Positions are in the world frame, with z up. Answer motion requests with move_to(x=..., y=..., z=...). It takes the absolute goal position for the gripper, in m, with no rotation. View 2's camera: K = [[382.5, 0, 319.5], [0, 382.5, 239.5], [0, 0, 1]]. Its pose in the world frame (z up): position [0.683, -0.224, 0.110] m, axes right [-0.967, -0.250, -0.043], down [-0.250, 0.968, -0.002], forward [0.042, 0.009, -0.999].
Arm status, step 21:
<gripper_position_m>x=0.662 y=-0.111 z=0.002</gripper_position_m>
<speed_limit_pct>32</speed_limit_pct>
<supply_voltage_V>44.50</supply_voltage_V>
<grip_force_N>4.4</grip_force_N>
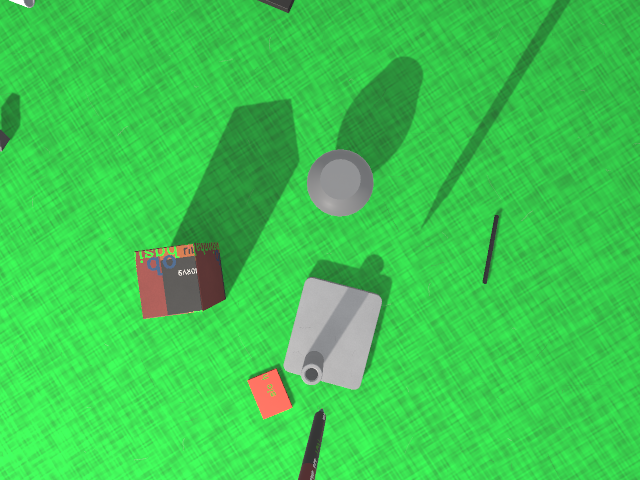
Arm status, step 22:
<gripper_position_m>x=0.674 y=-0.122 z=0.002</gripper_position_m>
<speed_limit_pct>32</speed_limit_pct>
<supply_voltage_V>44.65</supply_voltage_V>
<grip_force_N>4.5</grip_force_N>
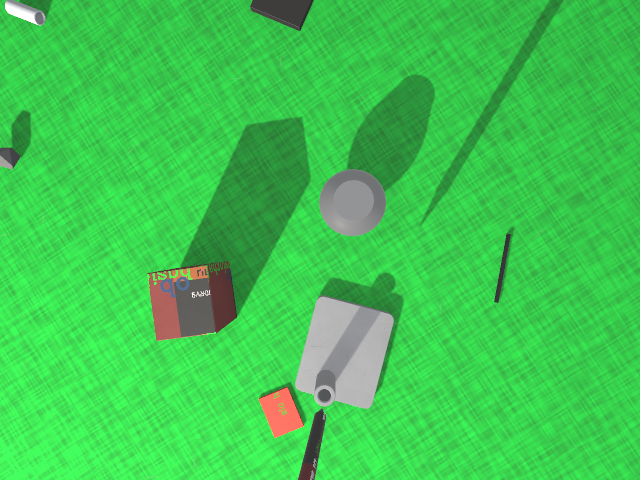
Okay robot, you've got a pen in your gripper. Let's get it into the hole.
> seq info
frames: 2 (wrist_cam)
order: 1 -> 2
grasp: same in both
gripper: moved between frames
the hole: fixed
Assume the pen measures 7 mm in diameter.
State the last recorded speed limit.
32%
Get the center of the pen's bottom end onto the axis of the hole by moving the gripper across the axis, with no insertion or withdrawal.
move_to(x=0.673, y=-0.122, z=0.002)
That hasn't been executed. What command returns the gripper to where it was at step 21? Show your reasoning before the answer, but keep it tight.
Now at x=0.674 y=-0.122 z=0.002
Move by x=-0.012 y=0.011 z=0.000
x: 0.674 - 0.012 = 0.662
y: -0.122 + 0.011 = -0.111
z: 0.002 + 0.000 = 0.002
Answer: move_to(x=0.662, y=-0.111, z=0.002)
